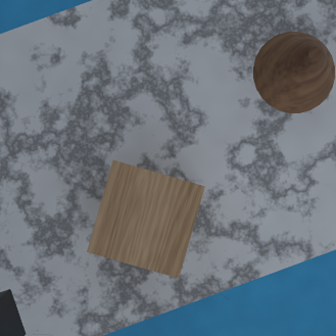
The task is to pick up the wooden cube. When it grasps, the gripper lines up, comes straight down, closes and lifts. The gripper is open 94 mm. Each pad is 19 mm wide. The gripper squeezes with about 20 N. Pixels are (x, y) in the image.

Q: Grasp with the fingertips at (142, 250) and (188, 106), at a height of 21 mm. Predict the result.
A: A finger hits the wooden cube on the way in.
